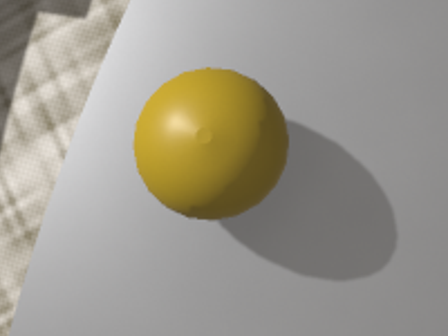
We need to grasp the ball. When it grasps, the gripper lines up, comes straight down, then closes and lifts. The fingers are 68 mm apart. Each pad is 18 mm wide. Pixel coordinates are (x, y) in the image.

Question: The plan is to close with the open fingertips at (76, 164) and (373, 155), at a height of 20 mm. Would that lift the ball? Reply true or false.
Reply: true
